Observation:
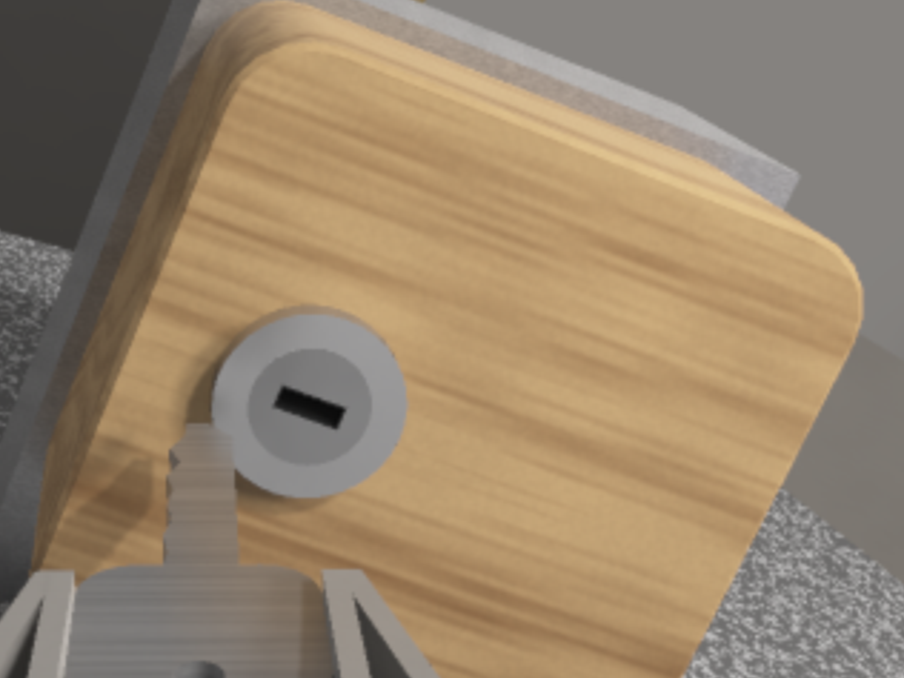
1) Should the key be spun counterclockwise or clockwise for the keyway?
Clockwise
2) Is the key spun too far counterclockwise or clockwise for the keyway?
Counterclockwise
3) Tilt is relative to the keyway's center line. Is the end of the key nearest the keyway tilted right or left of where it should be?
right
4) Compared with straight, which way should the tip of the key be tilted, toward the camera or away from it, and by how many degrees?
Away from the camera, 2°
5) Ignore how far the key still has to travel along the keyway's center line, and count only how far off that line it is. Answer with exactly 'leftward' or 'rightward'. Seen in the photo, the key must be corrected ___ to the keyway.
rightward
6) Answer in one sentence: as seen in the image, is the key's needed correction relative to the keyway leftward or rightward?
Its needed correction is rightward.
